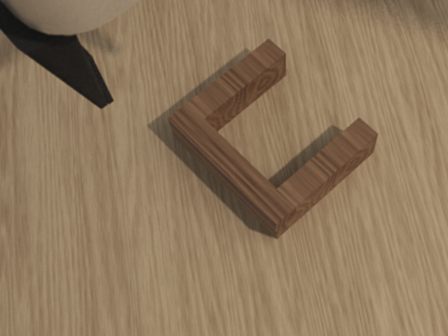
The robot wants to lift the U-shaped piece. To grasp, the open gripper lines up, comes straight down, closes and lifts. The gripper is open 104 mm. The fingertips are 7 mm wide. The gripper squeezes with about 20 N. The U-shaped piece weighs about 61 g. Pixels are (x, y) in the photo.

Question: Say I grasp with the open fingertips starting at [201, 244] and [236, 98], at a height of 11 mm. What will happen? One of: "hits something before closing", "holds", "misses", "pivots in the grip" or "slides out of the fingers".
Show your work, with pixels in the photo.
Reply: Way in: a finger hits the U-shaped piece at [230, 83].
Answer: hits something before closing
